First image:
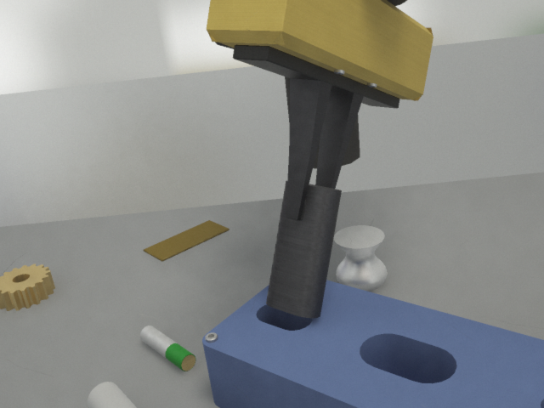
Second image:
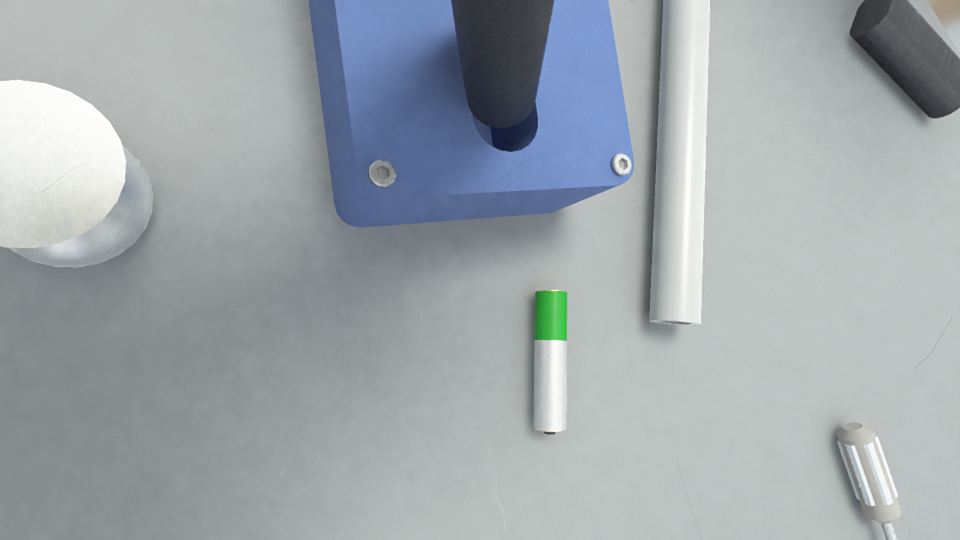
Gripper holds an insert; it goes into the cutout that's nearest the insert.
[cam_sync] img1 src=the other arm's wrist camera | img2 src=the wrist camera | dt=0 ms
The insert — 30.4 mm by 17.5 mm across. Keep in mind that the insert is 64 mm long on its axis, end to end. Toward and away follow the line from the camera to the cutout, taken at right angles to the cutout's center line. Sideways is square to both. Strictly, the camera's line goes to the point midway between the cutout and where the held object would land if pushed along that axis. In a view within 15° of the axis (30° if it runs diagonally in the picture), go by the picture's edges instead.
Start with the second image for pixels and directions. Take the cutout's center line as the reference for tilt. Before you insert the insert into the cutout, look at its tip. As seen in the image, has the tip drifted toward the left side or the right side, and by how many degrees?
The right side, 16 degrees
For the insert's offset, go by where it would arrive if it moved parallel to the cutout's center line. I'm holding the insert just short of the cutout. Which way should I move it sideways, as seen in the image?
Right.
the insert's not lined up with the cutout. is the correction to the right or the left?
to the right
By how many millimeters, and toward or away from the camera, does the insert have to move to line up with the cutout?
0.7 mm toward the camera.
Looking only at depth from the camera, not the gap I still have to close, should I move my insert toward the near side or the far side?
Toward the near side.
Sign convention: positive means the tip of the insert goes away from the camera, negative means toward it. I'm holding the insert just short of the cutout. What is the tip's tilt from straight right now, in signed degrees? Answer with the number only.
18
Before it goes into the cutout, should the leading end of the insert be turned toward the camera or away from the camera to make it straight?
toward
